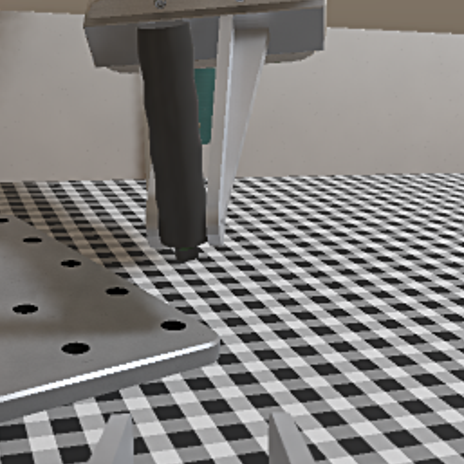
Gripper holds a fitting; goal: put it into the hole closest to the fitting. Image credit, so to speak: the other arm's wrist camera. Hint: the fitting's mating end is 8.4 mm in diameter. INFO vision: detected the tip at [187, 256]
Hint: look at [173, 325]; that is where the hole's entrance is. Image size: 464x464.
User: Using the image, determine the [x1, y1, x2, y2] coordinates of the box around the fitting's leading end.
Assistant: [176, 252, 198, 261]
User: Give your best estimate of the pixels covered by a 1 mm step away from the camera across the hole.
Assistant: 1.1
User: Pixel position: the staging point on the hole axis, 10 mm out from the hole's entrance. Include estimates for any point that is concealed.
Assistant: [174, 300]
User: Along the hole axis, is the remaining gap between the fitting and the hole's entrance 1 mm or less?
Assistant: no
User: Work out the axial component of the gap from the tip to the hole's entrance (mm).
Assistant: 26.9 mm
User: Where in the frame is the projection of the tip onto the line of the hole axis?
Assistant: [176, 256]
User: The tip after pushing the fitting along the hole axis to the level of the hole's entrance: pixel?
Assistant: [183, 326]
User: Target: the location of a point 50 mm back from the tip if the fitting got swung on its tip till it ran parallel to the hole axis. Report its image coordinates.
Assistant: [194, 113]
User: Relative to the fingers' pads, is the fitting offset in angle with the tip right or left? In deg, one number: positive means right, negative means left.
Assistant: 0
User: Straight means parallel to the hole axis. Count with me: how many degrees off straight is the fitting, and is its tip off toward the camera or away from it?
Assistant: 6 degrees, away from the camera.
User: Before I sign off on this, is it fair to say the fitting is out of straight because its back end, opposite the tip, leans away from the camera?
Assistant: No
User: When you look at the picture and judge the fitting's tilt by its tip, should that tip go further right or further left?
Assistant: The tip should go further left.
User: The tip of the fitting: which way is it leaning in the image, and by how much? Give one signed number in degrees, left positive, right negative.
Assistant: -8°
